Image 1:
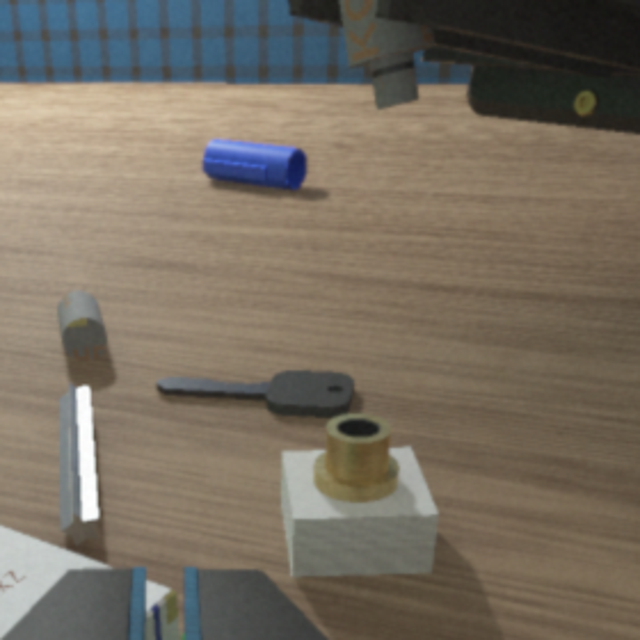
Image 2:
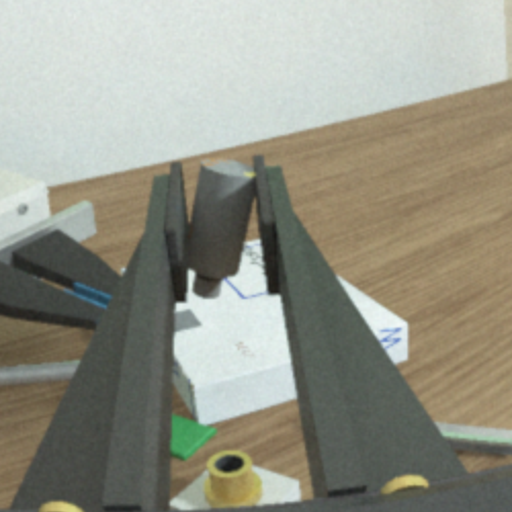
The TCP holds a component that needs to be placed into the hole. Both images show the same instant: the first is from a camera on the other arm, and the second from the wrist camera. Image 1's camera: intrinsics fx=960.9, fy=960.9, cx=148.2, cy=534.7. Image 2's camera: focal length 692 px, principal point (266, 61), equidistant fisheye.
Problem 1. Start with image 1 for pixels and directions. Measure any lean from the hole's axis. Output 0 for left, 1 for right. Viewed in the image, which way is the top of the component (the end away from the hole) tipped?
0
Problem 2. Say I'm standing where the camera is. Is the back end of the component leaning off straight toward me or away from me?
Away
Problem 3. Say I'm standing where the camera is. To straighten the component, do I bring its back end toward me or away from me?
Toward
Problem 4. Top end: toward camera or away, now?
away
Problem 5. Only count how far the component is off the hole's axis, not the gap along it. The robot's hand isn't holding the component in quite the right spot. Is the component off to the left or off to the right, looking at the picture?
It's off to the right.
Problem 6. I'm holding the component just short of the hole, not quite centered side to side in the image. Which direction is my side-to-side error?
Rightward.
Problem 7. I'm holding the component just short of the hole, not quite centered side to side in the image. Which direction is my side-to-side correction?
Leftward.
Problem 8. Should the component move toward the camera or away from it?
toward
